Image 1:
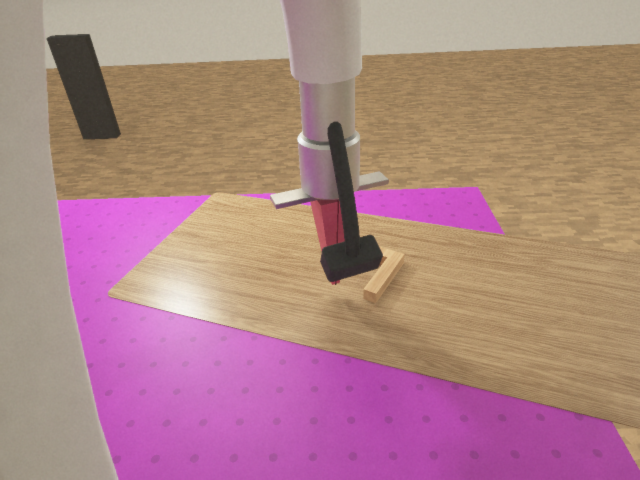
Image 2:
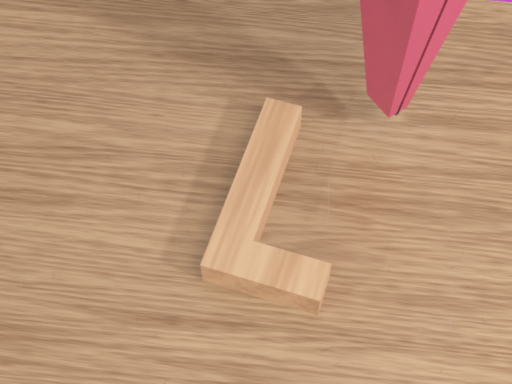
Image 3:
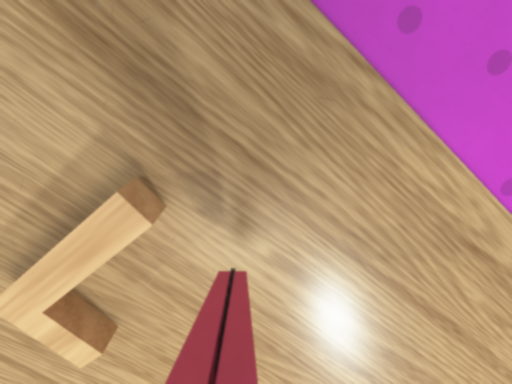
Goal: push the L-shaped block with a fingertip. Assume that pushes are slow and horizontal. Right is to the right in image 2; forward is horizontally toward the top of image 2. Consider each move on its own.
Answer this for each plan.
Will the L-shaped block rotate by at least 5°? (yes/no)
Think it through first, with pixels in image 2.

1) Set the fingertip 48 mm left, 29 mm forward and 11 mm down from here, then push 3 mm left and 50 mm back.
Center of mass: (262, 213)
Path: (272, 67) to (266, 159)
The line of the push goes through the center of mass.
That leaves almost no lever to turn it.
Answer: no

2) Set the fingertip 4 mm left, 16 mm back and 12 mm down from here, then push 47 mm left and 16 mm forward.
Center of mass: (262, 213)
Path: (376, 149) to (266, 120)
Looking along the push, its line passes 45 mm right of the center of mass.
Pushing on the right turns it counterclockwise.
Answer: yes

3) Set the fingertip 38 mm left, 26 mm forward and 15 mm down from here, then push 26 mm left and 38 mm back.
Center of mass: (262, 213)
Path: (295, 78) to (238, 148)
Looking along the push, its line passes 28 mm right of the center of mass.
Pushing on the right turns it counterclockwise.
Answer: yes

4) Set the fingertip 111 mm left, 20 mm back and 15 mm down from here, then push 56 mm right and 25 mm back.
Center of mass: (262, 213)
Path: (128, 164) to (256, 214)
The line of the push goes through the center of mass.
That leaves almost no lever to turn it.
Answer: no
